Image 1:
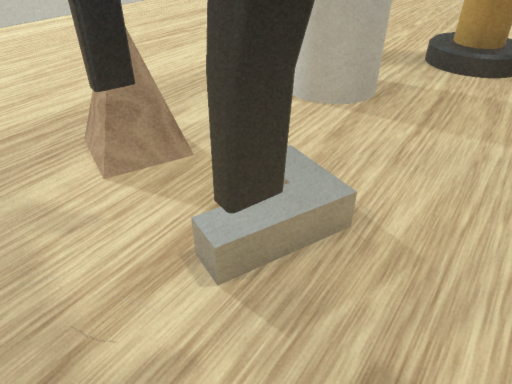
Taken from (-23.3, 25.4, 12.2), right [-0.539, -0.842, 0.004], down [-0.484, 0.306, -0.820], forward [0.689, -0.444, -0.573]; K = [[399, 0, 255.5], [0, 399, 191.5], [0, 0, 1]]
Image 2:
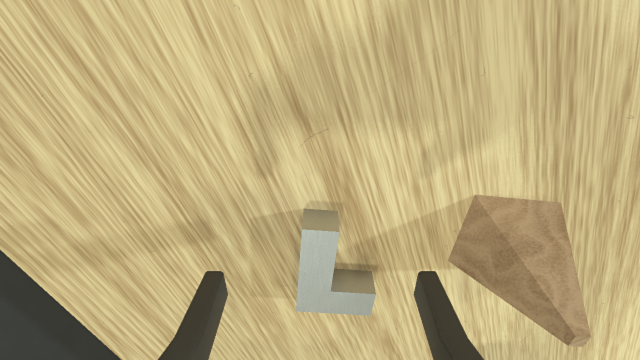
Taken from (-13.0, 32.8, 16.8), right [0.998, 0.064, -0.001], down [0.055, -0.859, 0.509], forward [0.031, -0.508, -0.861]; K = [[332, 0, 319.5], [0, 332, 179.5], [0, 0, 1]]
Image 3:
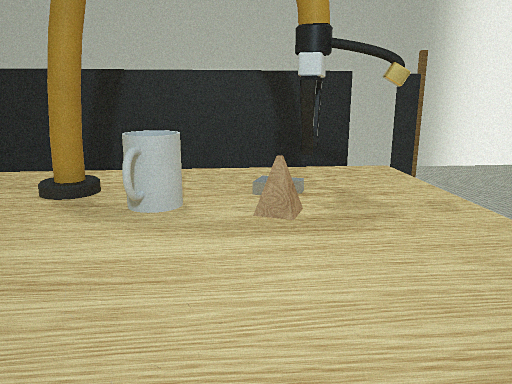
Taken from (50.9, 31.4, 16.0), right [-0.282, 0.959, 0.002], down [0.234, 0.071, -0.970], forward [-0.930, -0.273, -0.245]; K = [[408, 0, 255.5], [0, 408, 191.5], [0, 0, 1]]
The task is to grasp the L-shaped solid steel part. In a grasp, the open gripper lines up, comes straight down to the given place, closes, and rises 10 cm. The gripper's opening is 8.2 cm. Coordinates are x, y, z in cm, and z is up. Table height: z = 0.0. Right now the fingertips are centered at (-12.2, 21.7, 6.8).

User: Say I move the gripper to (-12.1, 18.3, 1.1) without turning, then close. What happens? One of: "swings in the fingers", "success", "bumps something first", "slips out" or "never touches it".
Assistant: success
